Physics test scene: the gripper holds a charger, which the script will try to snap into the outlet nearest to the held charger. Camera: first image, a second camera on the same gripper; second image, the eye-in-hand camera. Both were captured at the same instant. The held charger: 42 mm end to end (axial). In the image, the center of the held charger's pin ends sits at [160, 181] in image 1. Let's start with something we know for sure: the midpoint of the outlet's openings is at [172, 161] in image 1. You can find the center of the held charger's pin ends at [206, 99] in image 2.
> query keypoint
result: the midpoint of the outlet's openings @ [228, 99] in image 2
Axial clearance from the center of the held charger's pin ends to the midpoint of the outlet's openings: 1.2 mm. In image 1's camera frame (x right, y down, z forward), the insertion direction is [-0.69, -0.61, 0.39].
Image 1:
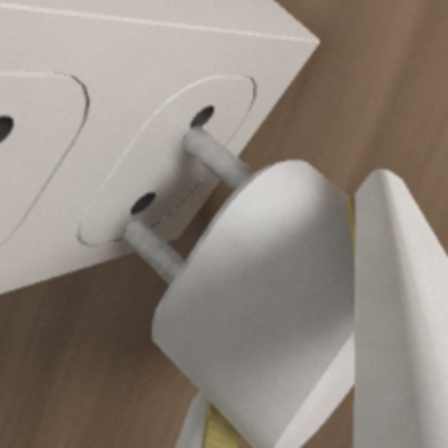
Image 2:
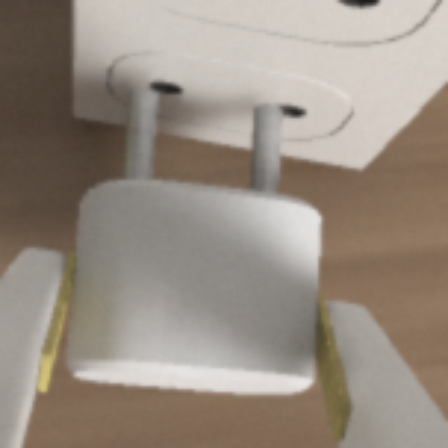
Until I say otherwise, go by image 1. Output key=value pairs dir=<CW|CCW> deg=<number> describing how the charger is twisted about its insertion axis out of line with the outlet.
dir=CW deg=5

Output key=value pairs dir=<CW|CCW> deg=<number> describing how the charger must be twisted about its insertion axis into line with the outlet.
dir=CCW deg=5

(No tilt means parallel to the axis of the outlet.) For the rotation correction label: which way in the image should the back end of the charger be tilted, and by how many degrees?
Left, 5°

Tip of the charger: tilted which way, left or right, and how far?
5° to the left

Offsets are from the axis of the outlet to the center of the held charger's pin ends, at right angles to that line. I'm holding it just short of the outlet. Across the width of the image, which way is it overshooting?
To the left.

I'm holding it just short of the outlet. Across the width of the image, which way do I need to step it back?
To the right.

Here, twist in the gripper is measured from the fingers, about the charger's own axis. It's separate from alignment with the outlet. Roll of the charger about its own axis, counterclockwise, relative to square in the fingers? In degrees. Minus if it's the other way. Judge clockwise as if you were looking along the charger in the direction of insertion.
-5
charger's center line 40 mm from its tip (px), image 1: [345, 353]
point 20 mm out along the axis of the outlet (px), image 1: [251, 247]
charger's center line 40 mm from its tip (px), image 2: [188, 367]
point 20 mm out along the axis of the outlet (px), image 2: [207, 227]
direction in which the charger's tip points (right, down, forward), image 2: [0.07, -0.98, 0.21]
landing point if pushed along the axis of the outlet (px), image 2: [208, 92]
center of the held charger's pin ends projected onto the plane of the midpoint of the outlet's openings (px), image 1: [156, 176]

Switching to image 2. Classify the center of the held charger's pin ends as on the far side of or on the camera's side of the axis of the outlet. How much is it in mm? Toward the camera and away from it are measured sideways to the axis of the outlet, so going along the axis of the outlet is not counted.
camera's side, 1.8 mm

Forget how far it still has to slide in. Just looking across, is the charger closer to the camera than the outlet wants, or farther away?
closer
